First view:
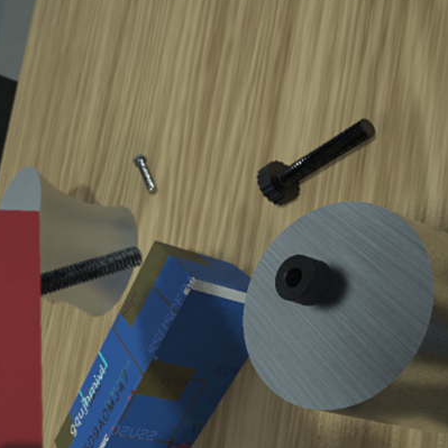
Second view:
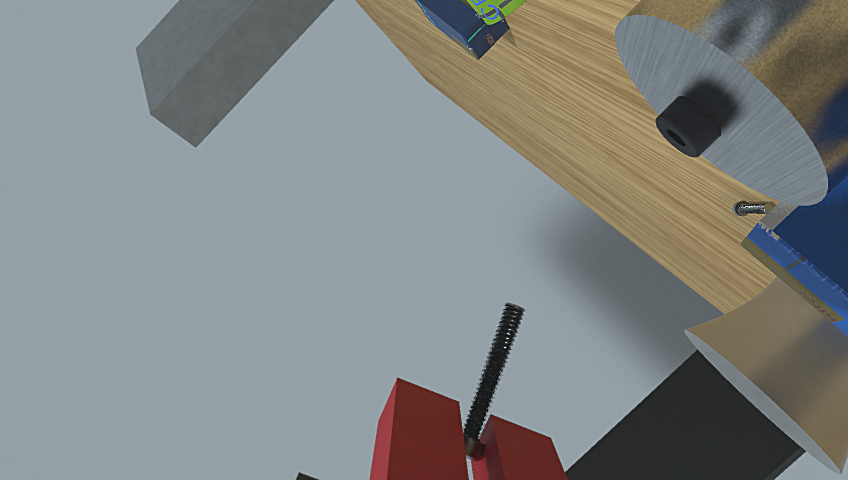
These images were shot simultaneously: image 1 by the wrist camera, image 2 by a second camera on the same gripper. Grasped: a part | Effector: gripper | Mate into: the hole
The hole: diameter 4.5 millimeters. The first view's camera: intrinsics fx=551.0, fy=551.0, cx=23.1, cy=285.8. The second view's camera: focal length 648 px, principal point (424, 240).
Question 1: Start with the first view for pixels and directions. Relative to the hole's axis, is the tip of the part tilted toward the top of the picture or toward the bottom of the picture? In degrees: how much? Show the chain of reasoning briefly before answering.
Tip at (137, 255)
10 mm back along its center line: (88, 270)
If it were straight, that would be at (90, 242)
The difference has a component of 27.6 px toward the bottom of the picture
At about 5.62 px/mm, that's 27.6 / 5.62 = 4.9 mm
Its rear end leans asin(4.9 / 10) = 29° that way, so its tip points toward the top of the picture
Answer: 29° up
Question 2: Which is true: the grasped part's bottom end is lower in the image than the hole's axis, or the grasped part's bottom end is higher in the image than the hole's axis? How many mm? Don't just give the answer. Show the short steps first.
Tip at (137, 255), hole at (292, 277)
Gap along the axis ≈ 42.3 mm
Pushed straight in, it lands at (305, 303)
Its miss has a component of 21.7 px toward the bottom of the picture
Scale that way ≈ 4.7 px/mm
Offset = 21.7 / 4.7 = 4.6 mm
Answer: 4.6 mm lower
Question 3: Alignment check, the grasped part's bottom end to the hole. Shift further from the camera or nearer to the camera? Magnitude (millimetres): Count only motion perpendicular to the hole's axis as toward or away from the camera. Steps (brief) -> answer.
The first view: tip at (137, 255), hole at (292, 277)
The second view: tip at (515, 306), hole at (675, 138)
Let g be the gap along the axis, d the offset away from the first view's camera, and s the offset downward in the first view
s ≈ 4.6 mm
In the first view it looks 25.6 mm out along the axis: 0.7 g + 0.71 d - 0.02 s = 25.6
In the second view it looks 38.9 mm out along the axis: 0.96 g + 0.24 d - 0.12 s = 38.9
Solving: g = 42.5 mm, d = -5.7 mm
Answer: 5.7 mm further
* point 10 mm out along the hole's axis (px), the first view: (258, 266)
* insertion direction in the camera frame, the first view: [0.91, 0.22, 0.35]
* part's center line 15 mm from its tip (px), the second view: (487, 386)
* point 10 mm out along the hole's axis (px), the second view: (635, 177)
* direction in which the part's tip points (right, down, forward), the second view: [0.36, -0.91, 0.22]
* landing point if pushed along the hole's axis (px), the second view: (690, 136)
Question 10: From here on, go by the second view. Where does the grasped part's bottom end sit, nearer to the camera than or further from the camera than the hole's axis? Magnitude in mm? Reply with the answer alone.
7.2 mm nearer
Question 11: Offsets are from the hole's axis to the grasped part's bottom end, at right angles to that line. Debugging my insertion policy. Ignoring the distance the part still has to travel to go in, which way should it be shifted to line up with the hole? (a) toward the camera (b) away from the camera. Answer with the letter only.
b
